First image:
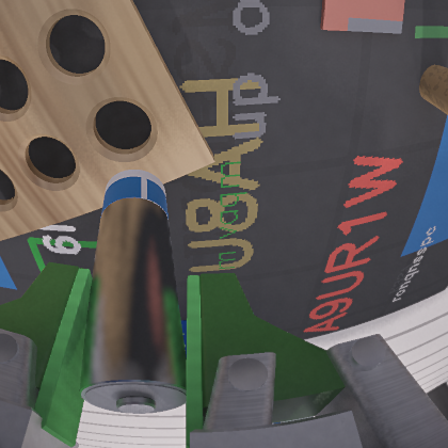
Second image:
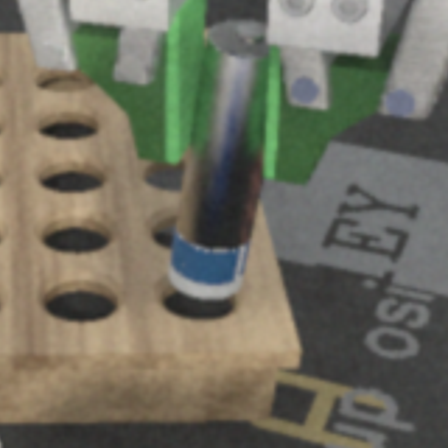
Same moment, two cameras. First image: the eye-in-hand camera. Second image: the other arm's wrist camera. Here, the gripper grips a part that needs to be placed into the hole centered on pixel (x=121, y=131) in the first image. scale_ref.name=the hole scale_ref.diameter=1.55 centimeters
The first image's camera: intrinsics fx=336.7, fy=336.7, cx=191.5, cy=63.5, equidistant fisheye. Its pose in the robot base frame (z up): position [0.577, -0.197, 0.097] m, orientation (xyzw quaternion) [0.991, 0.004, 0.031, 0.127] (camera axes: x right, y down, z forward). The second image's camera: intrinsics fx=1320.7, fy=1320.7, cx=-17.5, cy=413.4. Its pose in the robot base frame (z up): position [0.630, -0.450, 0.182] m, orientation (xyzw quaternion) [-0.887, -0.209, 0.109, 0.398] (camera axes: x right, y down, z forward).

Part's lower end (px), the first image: x=135, y=193
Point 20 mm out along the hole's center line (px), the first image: x=108, y=173
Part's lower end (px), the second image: x=204, y=278
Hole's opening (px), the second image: x=199, y=293
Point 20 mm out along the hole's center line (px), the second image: x=207, y=211
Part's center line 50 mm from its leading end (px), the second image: x=249, y=37
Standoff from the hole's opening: 1.2 cm
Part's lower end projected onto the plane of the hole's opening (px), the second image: x=199, y=327
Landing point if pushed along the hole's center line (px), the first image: x=139, y=167
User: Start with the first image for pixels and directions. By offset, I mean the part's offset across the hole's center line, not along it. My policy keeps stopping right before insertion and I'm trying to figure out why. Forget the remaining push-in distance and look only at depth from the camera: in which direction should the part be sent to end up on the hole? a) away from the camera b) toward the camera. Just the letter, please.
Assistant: b
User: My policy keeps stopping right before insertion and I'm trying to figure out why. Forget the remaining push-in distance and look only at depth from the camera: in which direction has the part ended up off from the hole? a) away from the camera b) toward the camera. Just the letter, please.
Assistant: a
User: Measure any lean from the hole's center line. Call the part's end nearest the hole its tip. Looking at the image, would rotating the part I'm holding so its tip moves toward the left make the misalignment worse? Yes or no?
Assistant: Yes
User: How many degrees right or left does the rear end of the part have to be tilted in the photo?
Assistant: 3° left.
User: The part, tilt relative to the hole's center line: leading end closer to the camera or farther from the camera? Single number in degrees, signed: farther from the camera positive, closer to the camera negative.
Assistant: 2
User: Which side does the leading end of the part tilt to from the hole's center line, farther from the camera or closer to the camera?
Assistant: Farther
